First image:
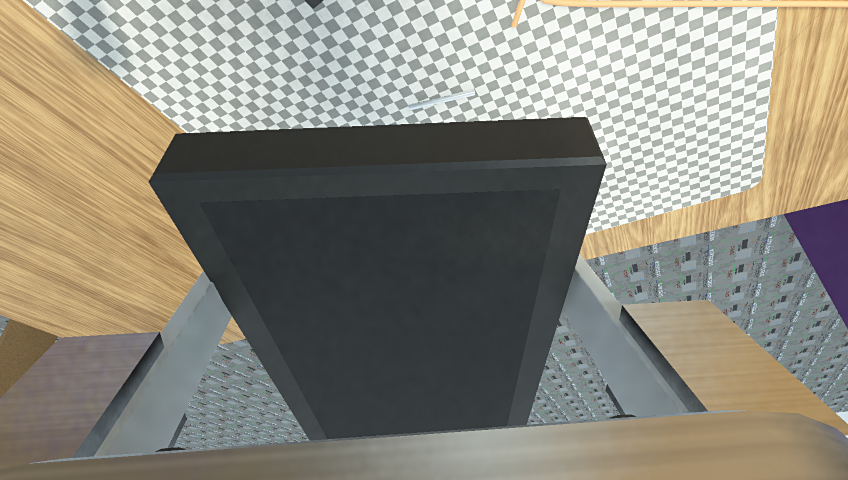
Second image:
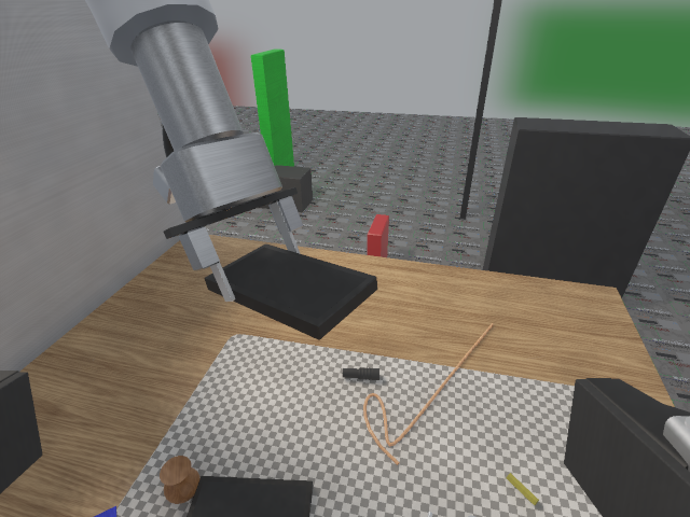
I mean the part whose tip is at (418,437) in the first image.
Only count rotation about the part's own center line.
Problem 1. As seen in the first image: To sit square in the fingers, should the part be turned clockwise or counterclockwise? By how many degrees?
4° counterclockwise

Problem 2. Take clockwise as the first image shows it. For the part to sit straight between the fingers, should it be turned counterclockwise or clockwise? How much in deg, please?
4° counterclockwise
